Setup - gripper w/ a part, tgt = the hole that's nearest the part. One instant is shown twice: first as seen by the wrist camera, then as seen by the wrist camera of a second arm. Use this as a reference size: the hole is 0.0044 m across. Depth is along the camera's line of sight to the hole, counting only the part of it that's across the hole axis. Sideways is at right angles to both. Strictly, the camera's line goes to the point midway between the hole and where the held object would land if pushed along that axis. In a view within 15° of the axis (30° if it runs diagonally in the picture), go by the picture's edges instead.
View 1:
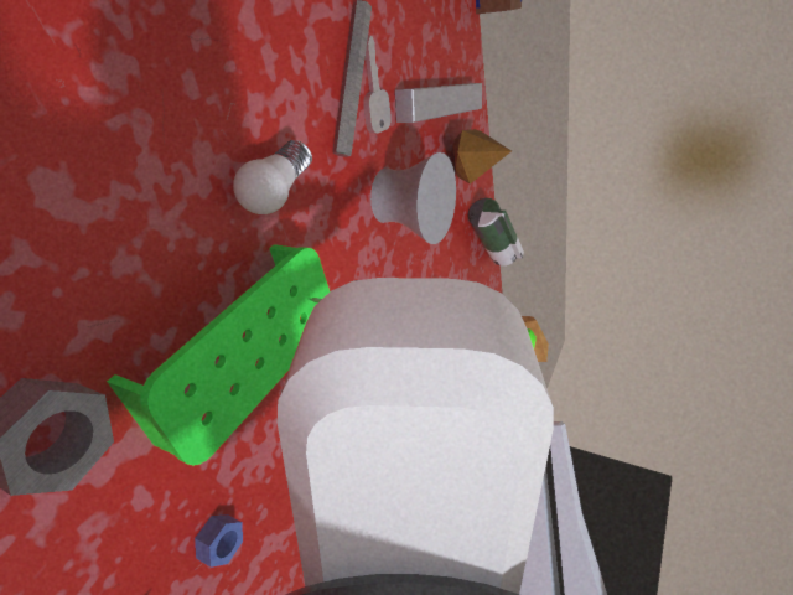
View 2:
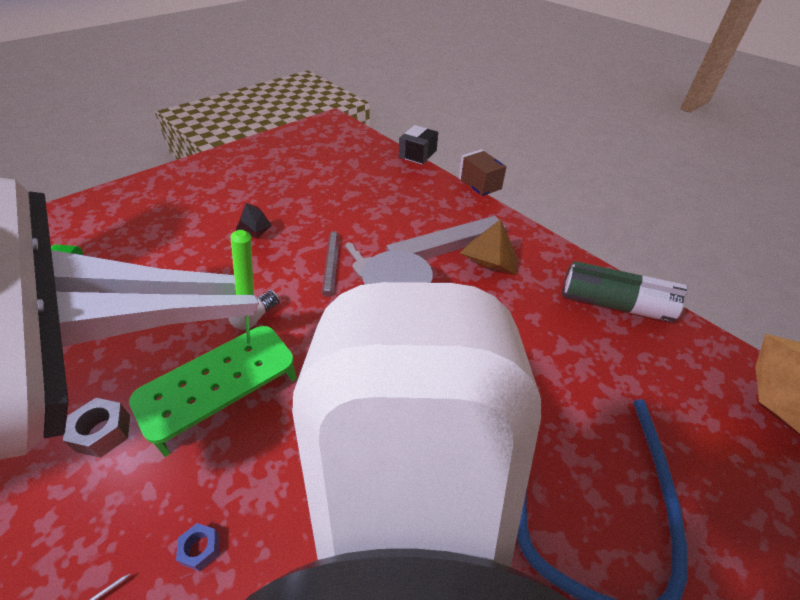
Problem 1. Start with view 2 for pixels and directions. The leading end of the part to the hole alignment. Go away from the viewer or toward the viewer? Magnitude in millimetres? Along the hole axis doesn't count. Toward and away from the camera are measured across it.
away, 2.4 mm

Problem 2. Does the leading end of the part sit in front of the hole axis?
yes

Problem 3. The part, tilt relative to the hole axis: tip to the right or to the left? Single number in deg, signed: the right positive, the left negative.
-8.7

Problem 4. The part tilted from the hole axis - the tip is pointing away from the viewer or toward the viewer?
away

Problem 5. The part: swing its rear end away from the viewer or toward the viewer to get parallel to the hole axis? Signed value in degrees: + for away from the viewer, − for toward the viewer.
+5.3
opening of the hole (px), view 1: (294, 291)
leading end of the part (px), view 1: (308, 298)
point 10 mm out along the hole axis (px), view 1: (315, 295)
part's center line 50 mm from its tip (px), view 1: (436, 324)
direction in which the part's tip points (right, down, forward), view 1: [-0.93, -0.17, 0.31]
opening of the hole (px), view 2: (248, 348)
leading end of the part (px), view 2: (248, 345)
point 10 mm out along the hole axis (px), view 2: (244, 337)
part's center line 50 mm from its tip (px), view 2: (244, 284)
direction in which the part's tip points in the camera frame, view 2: [-0.20, 0.67, 0.72]
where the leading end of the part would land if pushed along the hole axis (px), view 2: (250, 350)
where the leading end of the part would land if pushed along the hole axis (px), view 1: (296, 296)
